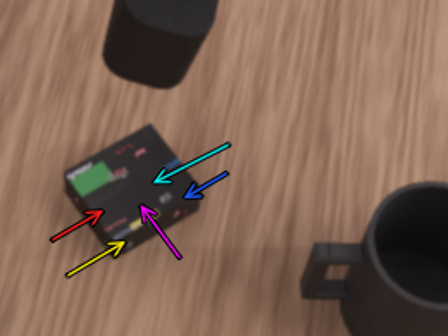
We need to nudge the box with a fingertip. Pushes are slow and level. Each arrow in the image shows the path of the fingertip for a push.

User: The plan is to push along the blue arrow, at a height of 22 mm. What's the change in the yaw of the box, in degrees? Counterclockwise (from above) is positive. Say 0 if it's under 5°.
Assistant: -15

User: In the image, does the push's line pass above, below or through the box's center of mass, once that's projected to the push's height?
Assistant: Below it

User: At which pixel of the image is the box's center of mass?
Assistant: (132, 191)

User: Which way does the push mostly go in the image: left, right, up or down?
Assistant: left

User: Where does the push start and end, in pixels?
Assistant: From (226, 173) to (185, 197)
